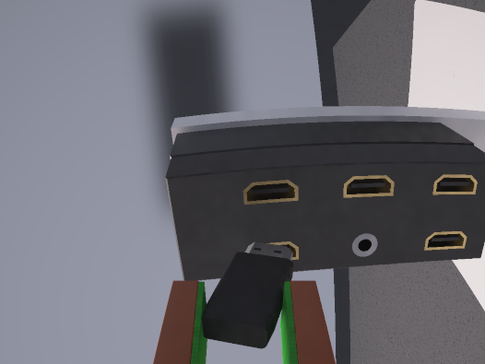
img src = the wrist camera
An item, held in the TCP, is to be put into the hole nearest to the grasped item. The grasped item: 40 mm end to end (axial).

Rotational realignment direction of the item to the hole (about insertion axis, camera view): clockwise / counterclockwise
counterclockwise
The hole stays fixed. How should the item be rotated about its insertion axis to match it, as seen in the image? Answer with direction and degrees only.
counterclockwise 4 degrees
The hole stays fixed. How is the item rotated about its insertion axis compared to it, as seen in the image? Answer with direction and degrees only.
clockwise 4 degrees
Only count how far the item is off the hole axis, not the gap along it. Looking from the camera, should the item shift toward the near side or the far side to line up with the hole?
Far side
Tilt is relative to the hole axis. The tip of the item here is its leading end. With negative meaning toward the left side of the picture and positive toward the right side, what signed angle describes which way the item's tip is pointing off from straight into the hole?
+18°
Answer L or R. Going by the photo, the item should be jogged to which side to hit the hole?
R
